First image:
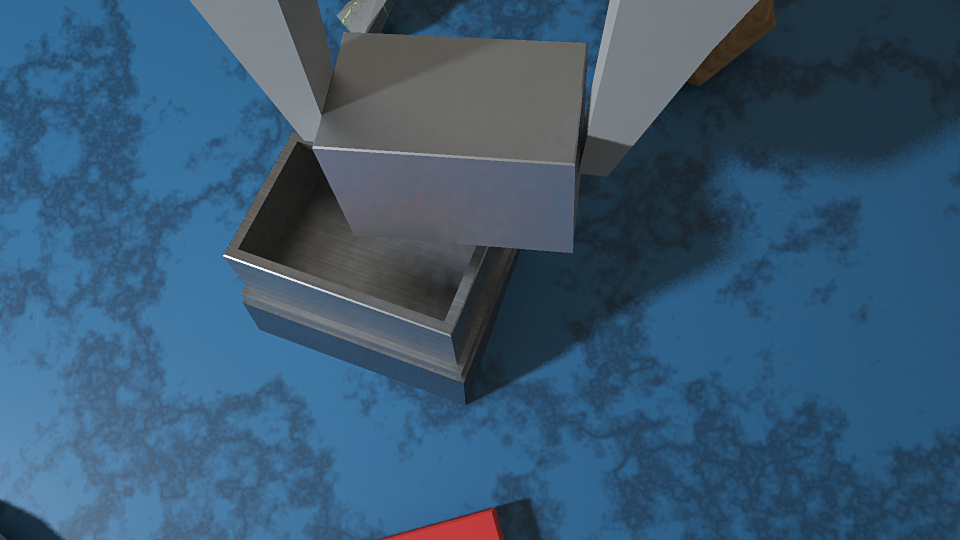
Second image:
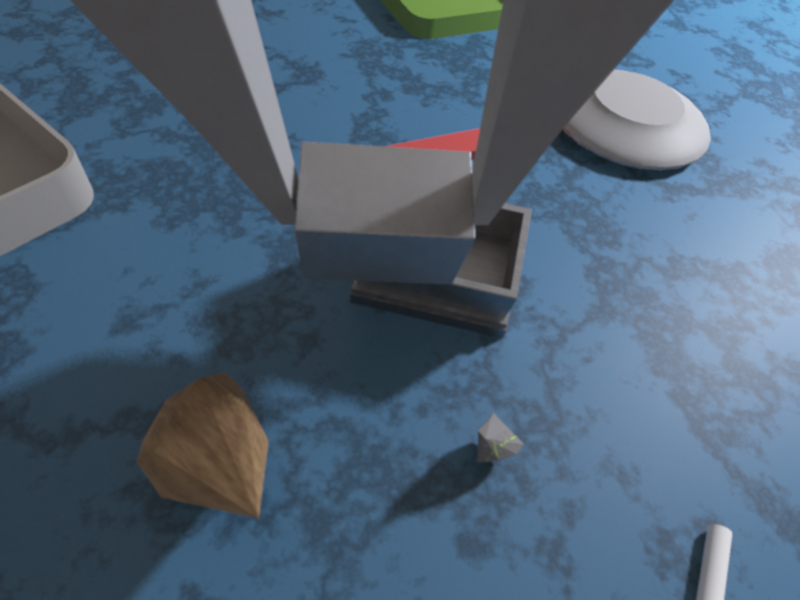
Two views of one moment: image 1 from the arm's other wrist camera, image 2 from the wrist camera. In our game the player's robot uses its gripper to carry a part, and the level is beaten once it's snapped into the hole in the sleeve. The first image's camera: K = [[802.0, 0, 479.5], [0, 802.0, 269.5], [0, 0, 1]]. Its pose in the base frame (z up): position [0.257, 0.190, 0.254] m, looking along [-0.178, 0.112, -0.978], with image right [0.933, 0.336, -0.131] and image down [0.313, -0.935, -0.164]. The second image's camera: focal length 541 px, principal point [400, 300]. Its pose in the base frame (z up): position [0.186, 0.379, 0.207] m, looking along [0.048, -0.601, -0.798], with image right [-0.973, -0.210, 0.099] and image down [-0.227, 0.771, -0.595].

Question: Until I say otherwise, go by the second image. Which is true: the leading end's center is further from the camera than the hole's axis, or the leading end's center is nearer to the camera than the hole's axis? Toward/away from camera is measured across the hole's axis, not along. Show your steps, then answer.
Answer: The second image: leading end at [379, 243], hole at [446, 234]
The first image: leading end at [470, 190], hole at [366, 226]
Let g be the gap along the axis, d the offset away from the second image's camera, and s the offset to the right in the second image
s ≈ -26.7 mm
In the second image it looks -9.6 mm out along the axis: 0.49 g + 0.87 d + 0.1 s = -9.6
In the first image it looks 0.0 mm out along the axis: 0.48 g - 0.71 d + 0.51 s = 0.0
Solving: g = 9.0 mm, d = -13.1 mm
Answer: Nearer

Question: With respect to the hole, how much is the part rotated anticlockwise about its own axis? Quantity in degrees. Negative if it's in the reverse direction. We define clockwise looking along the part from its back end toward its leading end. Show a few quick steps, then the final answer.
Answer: Across its leading end, its midline runs from [306, 239] to [450, 246]
Matched to the hole, that would run from [309, 225] to [449, 261]
So it's rolled about 13° anticlockwise
Answer: 13

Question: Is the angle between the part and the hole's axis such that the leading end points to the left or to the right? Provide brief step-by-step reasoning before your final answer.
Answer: Leading end at [379, 243]
30 mm back along its center line: [384, 205]
If it were straight, that would be at [379, 202]
The difference has a component of 5.3 px to the right
At about 2.88 px/mm, that's 5.3 / 2.88 = 1.8 mm
Its back end leans asin(1.8 / 30) = 3° that way, so its leading end points to the left
Answer: Left

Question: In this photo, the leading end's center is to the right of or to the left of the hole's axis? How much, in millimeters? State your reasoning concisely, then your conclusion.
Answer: Leading end at [379, 243], hole at [446, 234]
Gap along the axis ≈ 9.2 mm
Pushed straight in, it lands at [379, 253]
Its miss has a component of 63.9 px to the left
Scale that way ≈ 2.39 px/mm
Offset = 63.9 / 2.39 = 26.7 mm
Answer: Left, 26.7 mm

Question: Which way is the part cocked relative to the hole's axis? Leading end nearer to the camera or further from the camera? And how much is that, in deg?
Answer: Further, 1°
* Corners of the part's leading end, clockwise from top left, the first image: [378, 132], [583, 145], [572, 253], [354, 235]
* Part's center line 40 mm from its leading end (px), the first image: [452, 95]
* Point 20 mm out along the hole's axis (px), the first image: [353, 190]
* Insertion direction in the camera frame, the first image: [0.04, 0.41, 0.91]
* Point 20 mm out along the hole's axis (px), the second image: [452, 209]
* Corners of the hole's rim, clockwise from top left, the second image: [386, 182], [524, 213], [510, 290], [364, 256]
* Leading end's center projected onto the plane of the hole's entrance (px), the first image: [472, 206]
